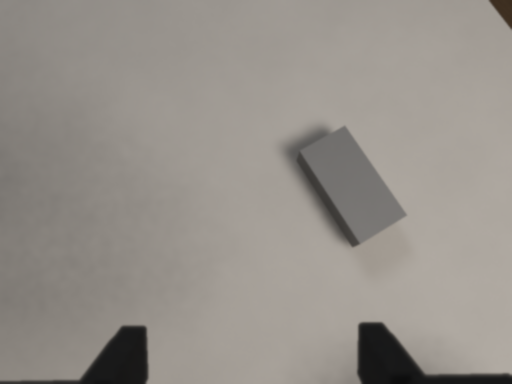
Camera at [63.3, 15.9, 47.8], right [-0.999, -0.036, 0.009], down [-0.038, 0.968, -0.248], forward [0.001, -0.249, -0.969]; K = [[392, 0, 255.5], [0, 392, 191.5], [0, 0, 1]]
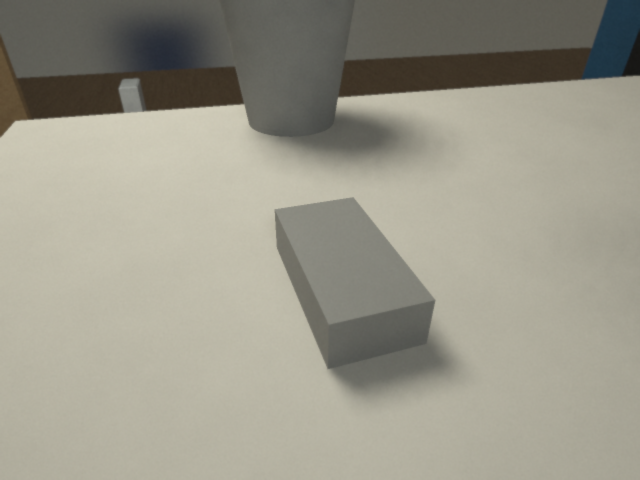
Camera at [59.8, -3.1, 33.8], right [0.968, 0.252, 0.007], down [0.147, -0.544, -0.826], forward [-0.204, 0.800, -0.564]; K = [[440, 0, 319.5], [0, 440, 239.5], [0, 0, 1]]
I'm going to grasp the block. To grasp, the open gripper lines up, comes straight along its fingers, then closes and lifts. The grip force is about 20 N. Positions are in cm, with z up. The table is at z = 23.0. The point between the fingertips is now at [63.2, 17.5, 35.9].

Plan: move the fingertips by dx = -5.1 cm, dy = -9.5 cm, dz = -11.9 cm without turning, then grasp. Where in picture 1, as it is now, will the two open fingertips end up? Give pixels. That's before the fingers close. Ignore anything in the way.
[291, 168] and [384, 167]

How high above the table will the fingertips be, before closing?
1.0 cm

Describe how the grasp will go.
It's held firmly, and lifts cleanly.

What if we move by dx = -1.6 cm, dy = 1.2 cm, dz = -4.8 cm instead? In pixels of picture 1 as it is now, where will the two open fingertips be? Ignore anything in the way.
[216, 370] and [367, 367]

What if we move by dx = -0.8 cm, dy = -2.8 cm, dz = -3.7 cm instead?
[199, 261] and [349, 259]

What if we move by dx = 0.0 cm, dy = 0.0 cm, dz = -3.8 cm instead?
[174, 337] and [332, 335]

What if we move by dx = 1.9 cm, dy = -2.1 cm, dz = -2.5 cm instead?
[119, 275] and [284, 273]

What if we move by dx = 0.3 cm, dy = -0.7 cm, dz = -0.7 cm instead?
[147, 324] and [342, 321]

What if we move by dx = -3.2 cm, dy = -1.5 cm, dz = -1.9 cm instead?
[262, 300] and [435, 298]
